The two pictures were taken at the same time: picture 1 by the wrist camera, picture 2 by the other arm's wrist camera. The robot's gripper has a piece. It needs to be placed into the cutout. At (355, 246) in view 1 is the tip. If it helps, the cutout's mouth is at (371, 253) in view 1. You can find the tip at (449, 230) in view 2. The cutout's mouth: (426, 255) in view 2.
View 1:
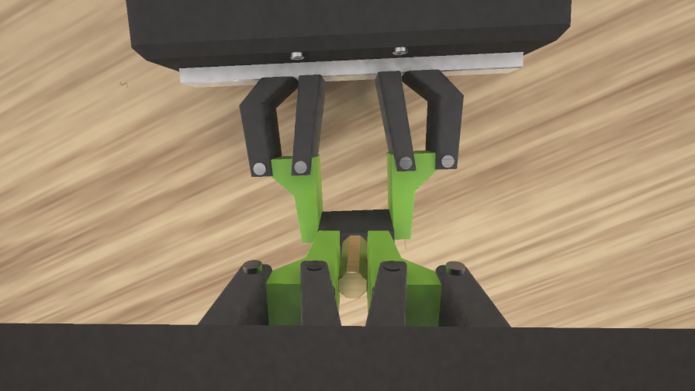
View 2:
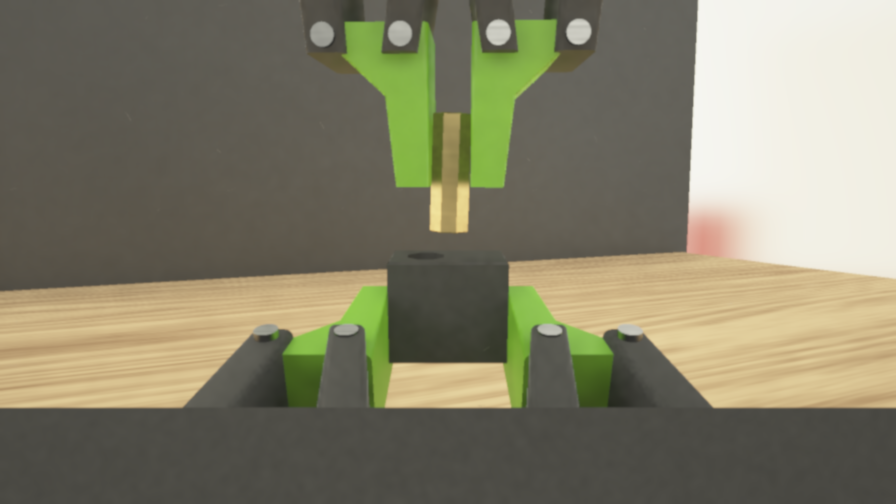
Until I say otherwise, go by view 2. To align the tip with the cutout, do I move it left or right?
Left
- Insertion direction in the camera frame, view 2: [0.00, 0.98, 0.18]
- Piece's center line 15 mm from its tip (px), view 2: (451, 164)
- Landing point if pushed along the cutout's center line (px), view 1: (355, 238)

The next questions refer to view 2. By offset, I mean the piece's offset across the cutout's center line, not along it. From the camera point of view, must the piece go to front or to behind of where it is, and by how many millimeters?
To behind, 6.5 mm

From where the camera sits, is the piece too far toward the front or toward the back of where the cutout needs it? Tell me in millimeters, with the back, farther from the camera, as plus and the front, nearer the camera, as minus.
-6.5 mm
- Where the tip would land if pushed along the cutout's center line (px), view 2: (449, 261)
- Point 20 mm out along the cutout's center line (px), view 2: (425, 172)
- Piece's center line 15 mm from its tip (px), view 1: (353, 267)
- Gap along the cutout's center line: 7.1 mm
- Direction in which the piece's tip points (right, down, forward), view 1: [0.05, -0.31, 0.95]
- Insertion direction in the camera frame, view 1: [0.02, -0.31, 0.95]

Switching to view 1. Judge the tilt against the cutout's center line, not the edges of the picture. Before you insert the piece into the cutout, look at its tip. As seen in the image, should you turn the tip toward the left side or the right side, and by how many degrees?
The left side, 2 degrees

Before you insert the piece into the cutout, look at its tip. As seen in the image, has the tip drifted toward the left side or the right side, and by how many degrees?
The right side, 2 degrees
